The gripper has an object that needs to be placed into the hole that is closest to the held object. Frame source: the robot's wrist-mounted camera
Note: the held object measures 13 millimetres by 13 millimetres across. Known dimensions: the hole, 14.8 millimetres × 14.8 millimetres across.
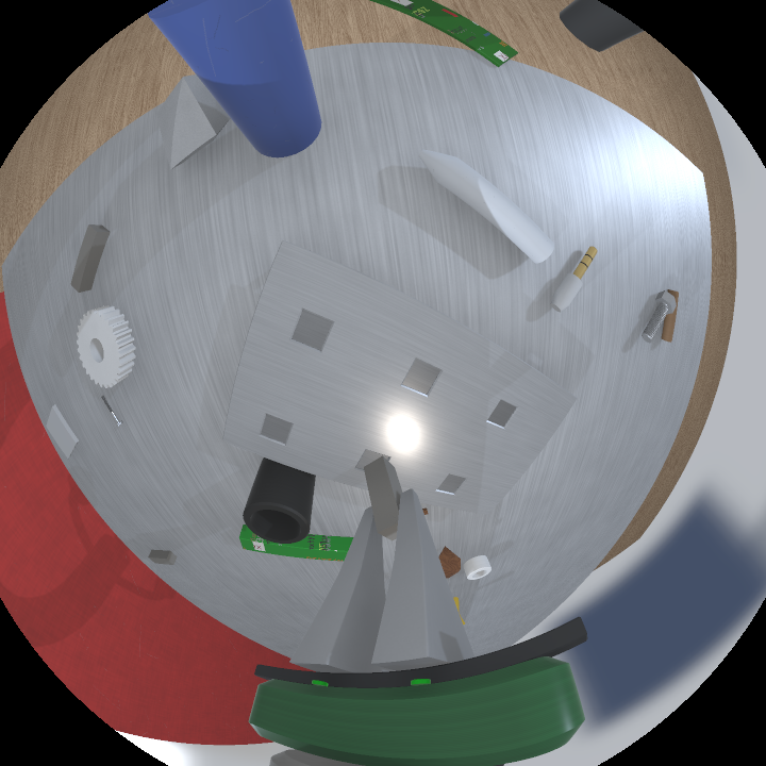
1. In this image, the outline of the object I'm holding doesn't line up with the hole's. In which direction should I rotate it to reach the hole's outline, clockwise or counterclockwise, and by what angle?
Counterclockwise, 30°.
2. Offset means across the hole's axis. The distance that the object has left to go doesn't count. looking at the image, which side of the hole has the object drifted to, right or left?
right
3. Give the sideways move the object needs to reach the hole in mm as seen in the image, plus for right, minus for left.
-4 mm
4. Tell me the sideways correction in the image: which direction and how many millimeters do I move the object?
Left, 4 mm
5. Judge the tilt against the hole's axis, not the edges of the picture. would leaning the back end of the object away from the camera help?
no
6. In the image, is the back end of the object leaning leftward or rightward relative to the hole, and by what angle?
Rightward, 4°
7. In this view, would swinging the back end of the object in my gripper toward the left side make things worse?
No
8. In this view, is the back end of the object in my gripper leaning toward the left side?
No
